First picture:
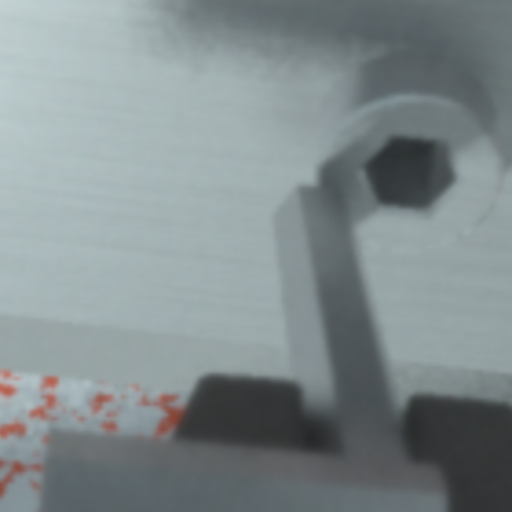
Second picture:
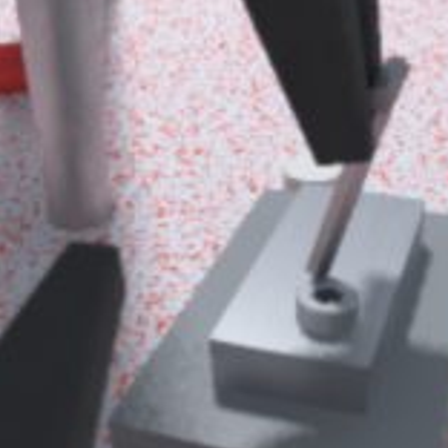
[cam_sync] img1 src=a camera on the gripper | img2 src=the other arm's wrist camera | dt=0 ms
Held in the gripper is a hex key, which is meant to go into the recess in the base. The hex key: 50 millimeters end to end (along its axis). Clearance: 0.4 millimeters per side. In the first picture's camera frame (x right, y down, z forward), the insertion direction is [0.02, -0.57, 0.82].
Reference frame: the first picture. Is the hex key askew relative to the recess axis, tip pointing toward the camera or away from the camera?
Away
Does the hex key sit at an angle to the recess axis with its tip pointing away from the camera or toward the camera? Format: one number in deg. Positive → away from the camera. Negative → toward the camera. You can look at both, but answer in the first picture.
16
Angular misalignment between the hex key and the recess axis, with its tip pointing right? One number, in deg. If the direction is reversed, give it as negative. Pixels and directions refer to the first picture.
-4
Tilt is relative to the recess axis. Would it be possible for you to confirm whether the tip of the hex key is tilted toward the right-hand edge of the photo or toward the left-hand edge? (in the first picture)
It is tilted toward the left-hand edge.
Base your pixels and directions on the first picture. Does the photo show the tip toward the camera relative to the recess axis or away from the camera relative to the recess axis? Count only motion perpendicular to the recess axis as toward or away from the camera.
Away
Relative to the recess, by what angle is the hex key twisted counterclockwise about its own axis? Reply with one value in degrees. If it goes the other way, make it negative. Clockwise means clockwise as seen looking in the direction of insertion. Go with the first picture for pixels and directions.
1
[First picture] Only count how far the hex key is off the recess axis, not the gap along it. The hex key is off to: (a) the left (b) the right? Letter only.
a
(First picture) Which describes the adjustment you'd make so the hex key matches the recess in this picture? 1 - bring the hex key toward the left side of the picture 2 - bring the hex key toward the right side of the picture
2
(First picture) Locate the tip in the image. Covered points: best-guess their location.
(313,218)
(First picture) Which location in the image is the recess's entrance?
(410,177)
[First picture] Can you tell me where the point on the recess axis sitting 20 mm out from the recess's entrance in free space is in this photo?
(431,348)
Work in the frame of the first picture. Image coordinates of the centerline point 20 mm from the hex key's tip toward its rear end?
(332,318)
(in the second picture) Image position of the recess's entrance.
(327,294)
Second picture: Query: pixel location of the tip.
(317,271)
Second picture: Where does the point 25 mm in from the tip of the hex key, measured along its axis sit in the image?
(350,183)
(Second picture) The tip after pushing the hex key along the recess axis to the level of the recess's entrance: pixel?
(317,274)
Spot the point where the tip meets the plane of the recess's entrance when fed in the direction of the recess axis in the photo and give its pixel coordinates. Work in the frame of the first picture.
(312,212)
